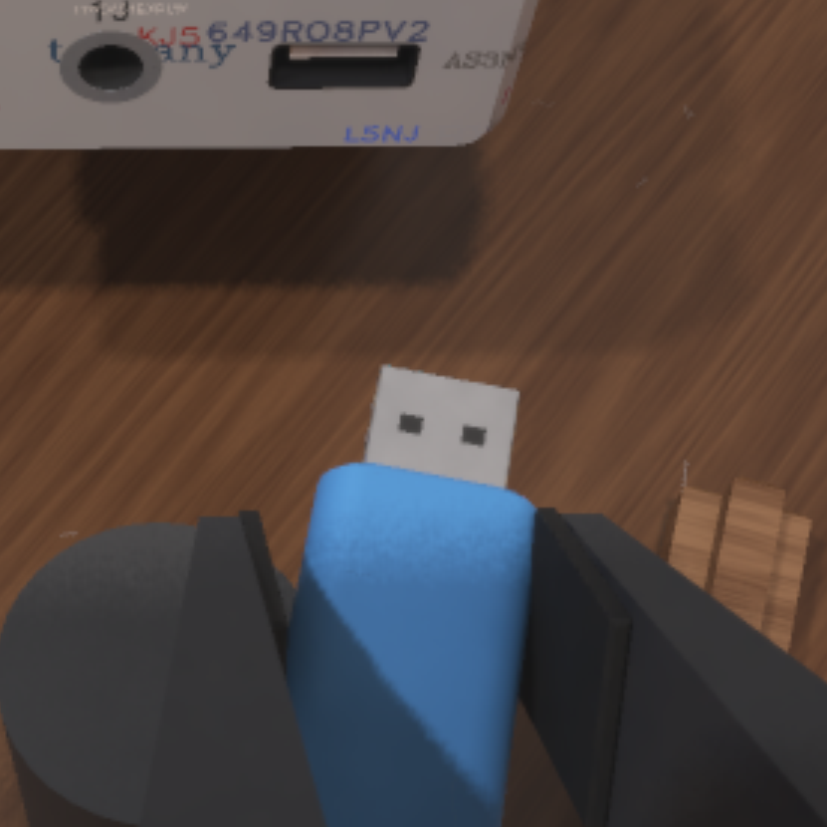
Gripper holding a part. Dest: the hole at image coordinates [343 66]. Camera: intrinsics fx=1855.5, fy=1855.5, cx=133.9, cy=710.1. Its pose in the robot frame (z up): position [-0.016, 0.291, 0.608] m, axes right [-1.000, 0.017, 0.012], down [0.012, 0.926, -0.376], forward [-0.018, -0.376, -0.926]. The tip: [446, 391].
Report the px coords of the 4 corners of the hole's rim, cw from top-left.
[275, 46], [418, 45], [409, 85], [270, 86]
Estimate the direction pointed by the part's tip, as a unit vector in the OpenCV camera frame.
[0.21, -0.87, 0.44]
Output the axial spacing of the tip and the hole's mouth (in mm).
31.3
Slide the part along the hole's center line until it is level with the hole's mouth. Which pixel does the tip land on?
[418, 99]
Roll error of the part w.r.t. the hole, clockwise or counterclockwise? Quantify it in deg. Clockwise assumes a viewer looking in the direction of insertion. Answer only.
0°
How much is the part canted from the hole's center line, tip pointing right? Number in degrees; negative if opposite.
12
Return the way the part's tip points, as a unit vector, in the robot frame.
[-0.23, -0.97, -0.08]
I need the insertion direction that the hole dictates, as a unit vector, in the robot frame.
[0.00, -1.00, 0.00]
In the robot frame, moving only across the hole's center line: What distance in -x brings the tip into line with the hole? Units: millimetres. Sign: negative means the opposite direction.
-7.5
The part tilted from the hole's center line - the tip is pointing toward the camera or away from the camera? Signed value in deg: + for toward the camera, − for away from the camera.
-7
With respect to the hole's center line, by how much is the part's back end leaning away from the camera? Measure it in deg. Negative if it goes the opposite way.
-7
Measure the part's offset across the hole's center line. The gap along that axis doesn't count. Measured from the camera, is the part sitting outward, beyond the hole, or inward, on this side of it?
Outward
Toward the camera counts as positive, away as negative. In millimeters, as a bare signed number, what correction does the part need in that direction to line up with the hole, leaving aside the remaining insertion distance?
5.9
